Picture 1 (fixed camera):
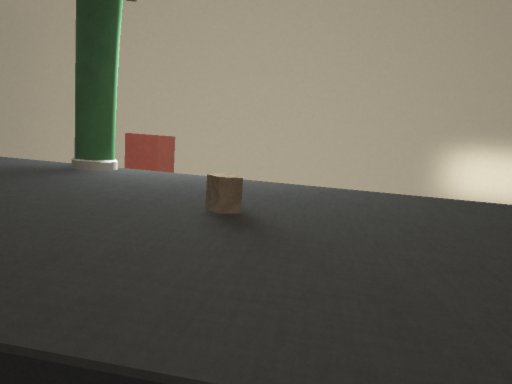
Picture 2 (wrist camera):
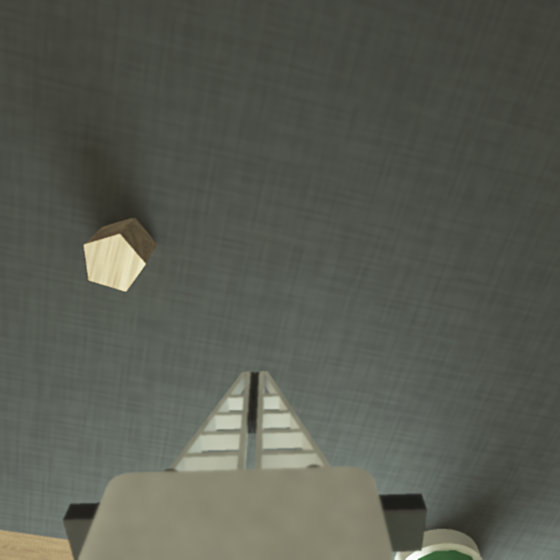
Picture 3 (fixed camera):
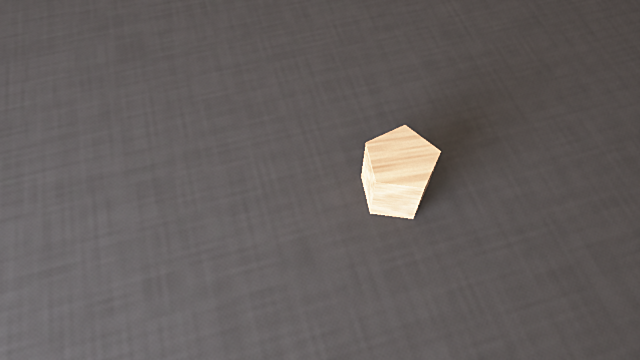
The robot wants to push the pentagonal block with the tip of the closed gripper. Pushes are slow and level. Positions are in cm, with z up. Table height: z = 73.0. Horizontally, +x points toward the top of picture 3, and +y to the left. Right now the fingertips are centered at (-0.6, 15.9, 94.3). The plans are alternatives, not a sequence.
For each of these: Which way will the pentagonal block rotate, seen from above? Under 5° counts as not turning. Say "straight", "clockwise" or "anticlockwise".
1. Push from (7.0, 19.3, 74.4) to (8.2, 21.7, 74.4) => anticlockwise
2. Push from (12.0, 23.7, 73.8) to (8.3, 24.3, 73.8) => anticlockwise
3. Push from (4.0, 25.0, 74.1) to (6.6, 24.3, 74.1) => clockwise
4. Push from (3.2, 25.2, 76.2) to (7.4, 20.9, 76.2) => anticlockwise
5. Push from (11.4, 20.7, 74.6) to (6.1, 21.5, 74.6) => clockwise
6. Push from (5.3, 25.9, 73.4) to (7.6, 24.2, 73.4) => clockwise
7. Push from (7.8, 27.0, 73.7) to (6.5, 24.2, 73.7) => anticlockwise
